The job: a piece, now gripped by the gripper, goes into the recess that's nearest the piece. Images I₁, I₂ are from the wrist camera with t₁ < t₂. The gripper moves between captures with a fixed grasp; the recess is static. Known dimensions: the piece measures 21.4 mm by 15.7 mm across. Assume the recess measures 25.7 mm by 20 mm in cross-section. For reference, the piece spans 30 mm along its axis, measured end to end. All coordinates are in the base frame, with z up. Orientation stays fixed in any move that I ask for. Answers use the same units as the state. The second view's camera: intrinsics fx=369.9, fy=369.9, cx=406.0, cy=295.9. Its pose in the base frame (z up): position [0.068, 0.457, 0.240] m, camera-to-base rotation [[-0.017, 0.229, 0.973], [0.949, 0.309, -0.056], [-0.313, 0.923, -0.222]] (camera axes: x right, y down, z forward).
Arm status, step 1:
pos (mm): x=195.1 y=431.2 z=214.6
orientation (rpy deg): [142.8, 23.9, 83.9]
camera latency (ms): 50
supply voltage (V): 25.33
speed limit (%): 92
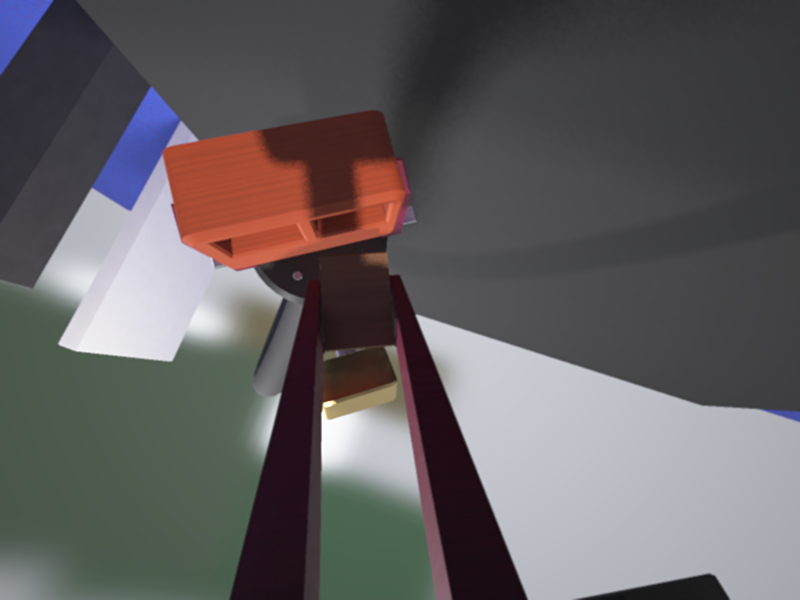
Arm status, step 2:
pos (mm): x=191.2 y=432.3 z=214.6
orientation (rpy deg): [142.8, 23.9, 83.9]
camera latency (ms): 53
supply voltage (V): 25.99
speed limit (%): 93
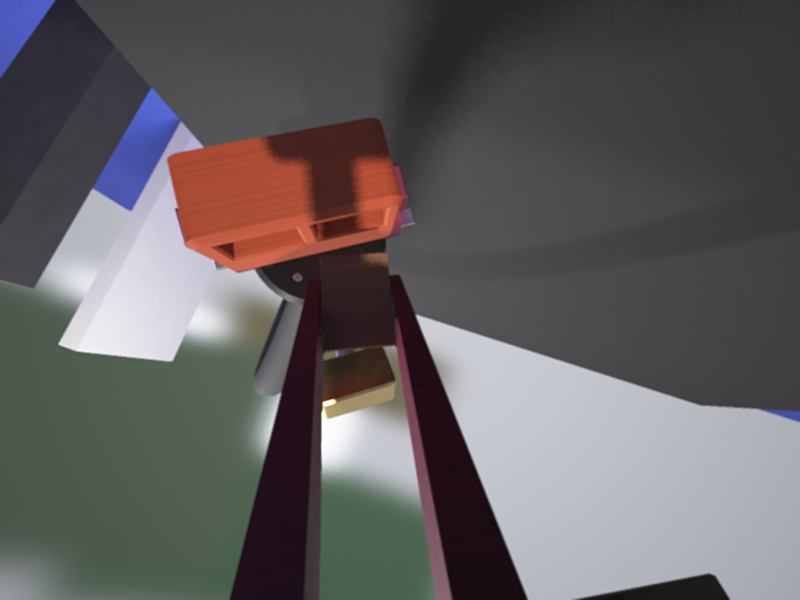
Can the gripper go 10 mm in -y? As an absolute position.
x=191.2 y=422.3 z=214.6

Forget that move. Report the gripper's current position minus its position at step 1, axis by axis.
x=-3.9 y=1.1 z=0.0

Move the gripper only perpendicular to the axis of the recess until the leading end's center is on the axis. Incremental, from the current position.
x=7.2 y=0.9 z=-1.8
